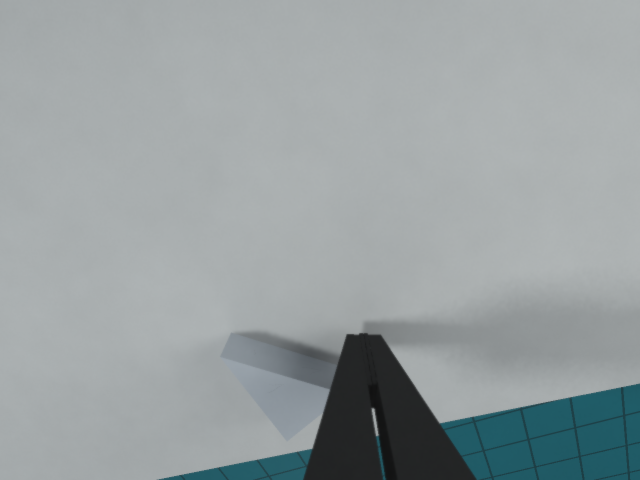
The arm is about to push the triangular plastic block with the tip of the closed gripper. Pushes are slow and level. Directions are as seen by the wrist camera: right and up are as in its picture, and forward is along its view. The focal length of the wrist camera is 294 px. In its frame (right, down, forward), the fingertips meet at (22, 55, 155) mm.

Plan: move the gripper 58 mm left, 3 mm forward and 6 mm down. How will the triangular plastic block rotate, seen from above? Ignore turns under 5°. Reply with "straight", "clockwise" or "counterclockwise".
counterclockwise

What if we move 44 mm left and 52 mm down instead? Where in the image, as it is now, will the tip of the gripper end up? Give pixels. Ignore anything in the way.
(279, 442)

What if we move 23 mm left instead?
(319, 343)

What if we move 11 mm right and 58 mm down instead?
(383, 454)

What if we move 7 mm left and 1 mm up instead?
(348, 341)
